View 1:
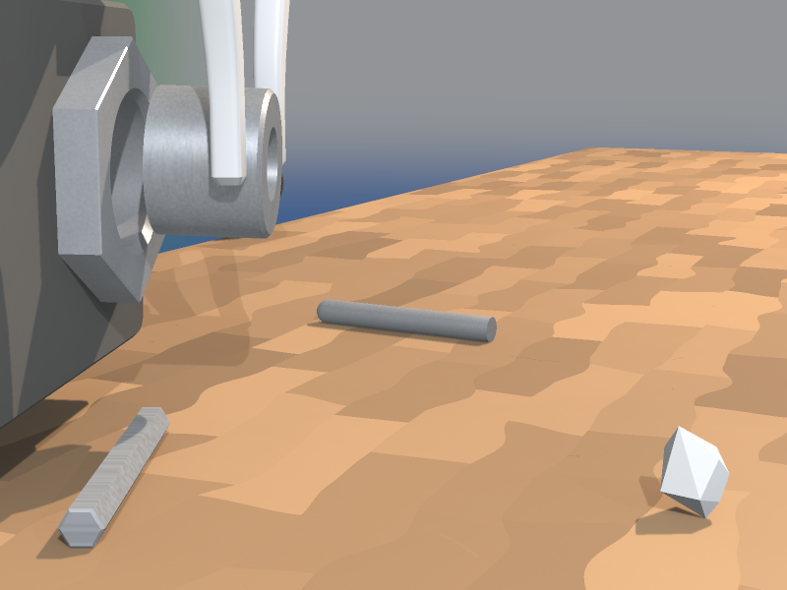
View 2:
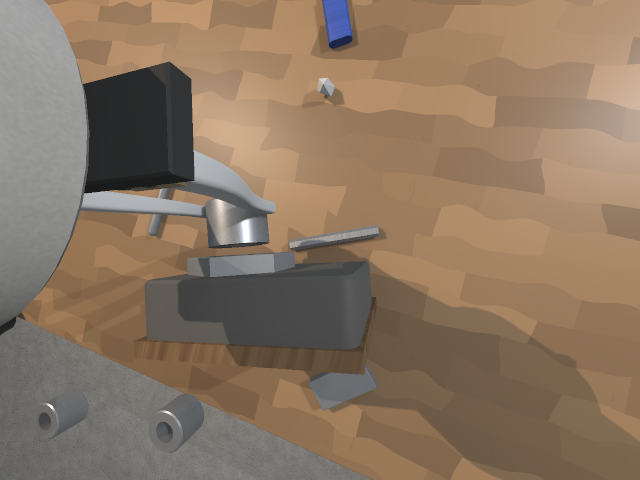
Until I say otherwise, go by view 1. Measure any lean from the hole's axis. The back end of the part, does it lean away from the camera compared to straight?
Yes
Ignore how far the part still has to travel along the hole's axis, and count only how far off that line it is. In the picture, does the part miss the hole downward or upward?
It misses upward in the picture.
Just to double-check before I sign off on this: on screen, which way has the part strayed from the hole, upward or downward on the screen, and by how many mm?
Upward, 3.0 mm
